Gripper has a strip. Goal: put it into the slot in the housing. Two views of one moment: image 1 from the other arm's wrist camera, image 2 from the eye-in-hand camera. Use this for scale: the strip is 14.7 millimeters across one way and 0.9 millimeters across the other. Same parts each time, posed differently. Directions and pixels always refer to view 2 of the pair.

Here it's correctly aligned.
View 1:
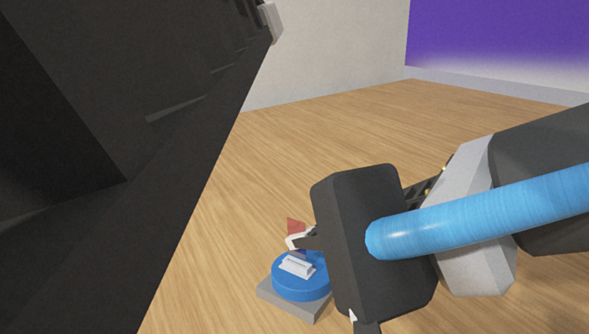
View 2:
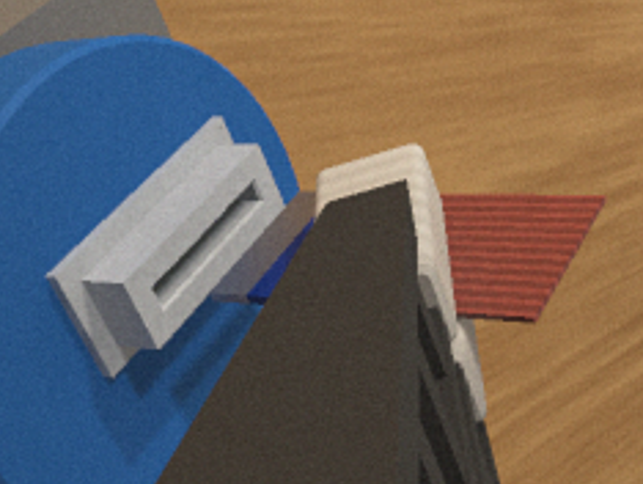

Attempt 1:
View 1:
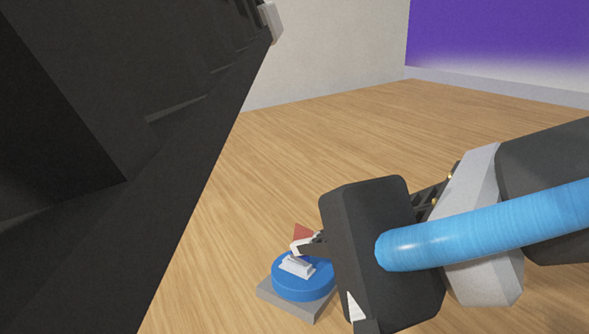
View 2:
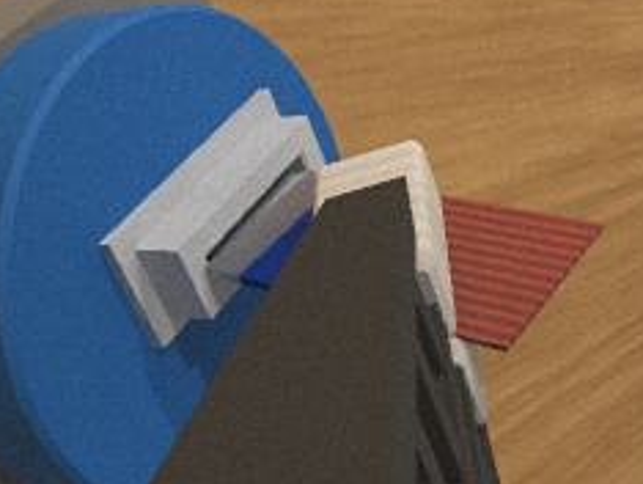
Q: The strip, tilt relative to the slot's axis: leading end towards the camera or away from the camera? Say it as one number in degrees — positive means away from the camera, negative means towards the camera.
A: +3
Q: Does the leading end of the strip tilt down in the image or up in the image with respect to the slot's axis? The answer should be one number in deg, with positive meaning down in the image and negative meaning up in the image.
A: -8
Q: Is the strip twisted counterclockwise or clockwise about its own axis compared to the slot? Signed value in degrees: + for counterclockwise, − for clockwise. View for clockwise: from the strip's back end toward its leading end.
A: 0
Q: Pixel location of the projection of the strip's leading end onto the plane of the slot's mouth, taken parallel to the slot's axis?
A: [250, 220]
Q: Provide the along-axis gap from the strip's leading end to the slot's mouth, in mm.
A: 1.1 mm

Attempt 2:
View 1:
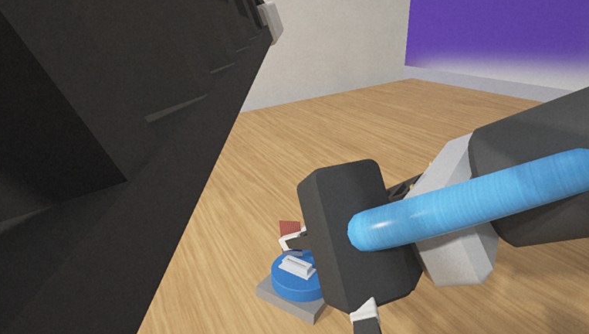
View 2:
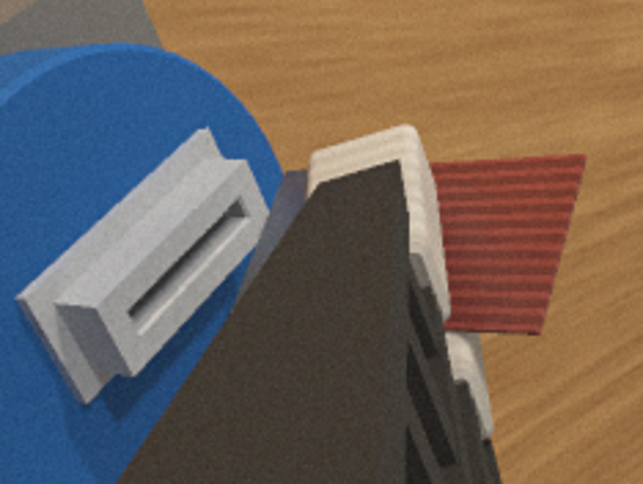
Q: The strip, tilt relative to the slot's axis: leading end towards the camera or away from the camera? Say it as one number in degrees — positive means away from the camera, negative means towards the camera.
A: +2
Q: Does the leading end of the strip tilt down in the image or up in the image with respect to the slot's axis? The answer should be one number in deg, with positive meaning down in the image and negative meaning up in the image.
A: +3
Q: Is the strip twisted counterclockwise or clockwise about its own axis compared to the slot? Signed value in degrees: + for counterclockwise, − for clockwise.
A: +24
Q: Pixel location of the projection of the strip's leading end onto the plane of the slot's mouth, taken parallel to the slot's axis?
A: [234, 242]
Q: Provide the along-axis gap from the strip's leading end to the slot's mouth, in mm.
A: 3.0 mm

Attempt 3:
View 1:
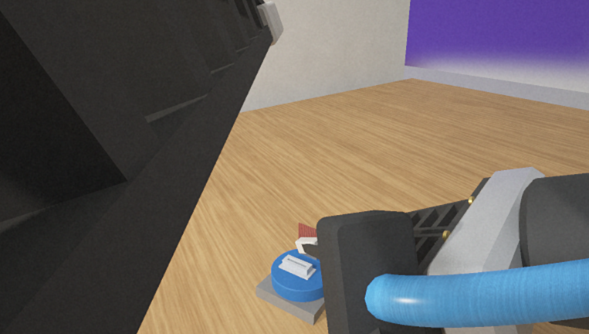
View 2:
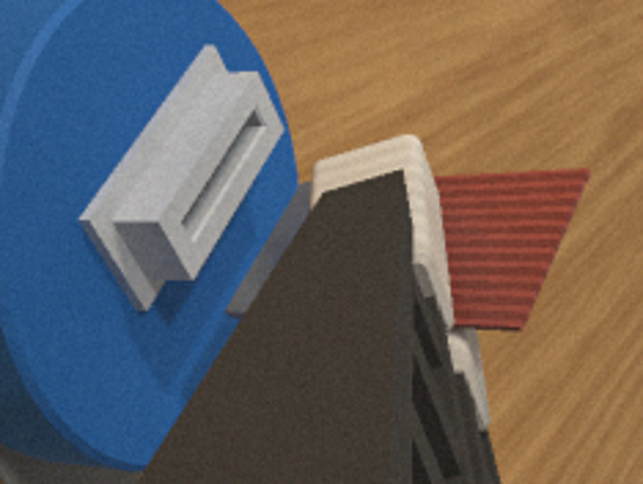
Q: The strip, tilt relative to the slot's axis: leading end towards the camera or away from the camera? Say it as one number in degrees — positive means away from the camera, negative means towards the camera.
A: +13
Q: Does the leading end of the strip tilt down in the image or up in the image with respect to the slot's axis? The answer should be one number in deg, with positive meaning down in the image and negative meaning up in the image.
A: +1
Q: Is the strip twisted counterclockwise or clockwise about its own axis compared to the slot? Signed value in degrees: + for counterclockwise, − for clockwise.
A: +6
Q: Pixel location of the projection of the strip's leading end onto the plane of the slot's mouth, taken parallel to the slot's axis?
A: [212, 247]
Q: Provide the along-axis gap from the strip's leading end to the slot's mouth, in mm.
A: 5.7 mm
